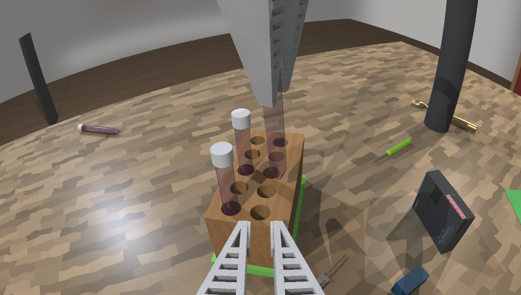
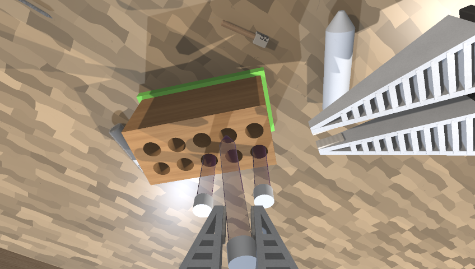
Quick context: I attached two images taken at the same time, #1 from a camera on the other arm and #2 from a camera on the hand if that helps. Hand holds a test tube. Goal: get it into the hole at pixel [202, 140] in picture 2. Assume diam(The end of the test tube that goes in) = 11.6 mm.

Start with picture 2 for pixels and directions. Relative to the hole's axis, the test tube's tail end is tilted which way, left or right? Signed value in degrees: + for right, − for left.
7
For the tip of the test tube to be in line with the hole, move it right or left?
left
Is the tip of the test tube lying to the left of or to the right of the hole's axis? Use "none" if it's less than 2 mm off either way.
right
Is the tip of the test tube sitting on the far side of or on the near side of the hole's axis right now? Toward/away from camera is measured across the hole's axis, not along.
near side
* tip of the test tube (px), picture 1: (279, 178)
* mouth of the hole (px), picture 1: (271, 172)
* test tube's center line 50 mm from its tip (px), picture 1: (274, 123)
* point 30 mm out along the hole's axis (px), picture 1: (270, 143)
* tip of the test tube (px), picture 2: (226, 136)
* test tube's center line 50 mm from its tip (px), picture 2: (232, 185)
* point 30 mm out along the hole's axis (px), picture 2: (197, 164)
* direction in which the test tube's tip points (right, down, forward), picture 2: [-0.12, -0.56, 0.82]
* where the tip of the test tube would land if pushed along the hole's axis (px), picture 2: (227, 124)
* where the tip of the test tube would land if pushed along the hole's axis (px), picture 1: (279, 194)
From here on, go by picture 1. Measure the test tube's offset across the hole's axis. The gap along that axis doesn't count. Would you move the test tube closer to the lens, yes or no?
No
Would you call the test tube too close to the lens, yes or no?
Yes
